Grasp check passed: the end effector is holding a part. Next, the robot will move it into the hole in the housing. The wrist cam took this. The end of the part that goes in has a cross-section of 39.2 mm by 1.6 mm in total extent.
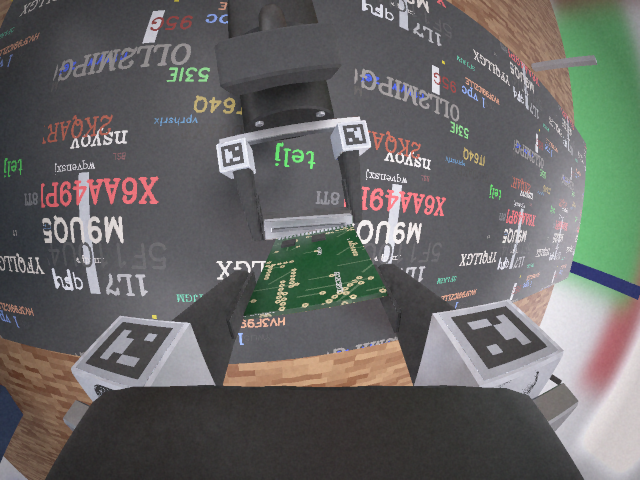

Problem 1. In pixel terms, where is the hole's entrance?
(309, 227)

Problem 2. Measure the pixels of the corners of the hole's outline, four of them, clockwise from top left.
(271, 228), (345, 223), (345, 226), (272, 232)

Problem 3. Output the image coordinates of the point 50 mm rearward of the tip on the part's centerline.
(313, 277)

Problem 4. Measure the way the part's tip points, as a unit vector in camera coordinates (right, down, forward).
[-0.02, -0.32, 0.95]

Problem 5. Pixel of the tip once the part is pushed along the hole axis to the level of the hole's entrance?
(312, 229)

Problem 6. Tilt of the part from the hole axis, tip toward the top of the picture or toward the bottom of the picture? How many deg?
up, 3 degrees

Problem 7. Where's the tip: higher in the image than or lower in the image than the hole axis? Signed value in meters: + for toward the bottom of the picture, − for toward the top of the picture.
0.0012

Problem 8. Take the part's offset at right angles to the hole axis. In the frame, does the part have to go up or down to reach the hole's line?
It has to go up in the frame.

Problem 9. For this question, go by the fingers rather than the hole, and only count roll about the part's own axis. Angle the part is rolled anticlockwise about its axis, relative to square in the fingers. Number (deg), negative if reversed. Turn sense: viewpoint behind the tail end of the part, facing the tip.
8

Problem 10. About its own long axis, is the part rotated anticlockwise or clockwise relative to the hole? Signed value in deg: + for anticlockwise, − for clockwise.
8

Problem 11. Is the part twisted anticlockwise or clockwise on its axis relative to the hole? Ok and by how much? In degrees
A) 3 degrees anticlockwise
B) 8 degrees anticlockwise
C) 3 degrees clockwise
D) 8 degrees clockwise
B

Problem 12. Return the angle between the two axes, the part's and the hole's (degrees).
7 degrees
